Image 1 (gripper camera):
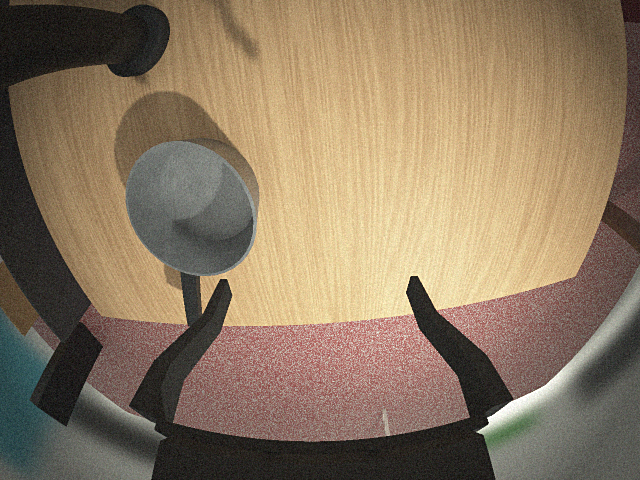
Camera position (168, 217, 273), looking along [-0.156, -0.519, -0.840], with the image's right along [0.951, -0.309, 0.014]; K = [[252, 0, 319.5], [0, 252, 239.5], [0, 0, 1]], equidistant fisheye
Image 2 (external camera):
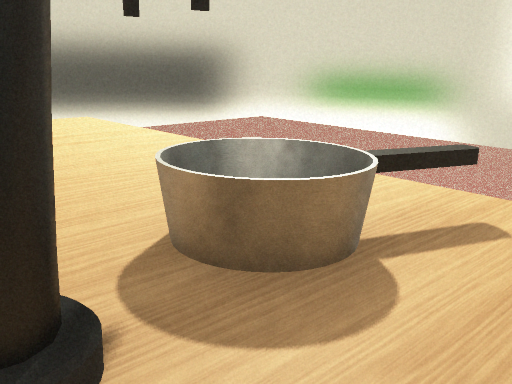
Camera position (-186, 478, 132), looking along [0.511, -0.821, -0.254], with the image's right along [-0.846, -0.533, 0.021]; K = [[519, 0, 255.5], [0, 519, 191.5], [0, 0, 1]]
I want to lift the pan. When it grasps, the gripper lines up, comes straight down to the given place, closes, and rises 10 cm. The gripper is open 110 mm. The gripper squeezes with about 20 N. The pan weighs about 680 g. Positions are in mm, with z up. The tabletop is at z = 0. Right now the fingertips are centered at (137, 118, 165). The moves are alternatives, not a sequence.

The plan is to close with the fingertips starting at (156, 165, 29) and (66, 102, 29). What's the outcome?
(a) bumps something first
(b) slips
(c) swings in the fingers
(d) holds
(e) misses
a

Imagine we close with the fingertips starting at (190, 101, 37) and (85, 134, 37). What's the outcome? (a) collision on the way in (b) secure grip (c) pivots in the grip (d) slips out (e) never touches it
a

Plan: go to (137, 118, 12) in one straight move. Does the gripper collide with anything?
Yes.

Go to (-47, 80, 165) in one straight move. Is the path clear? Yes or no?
Yes

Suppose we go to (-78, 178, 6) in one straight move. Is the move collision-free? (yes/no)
no

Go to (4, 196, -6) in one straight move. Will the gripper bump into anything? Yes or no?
Yes
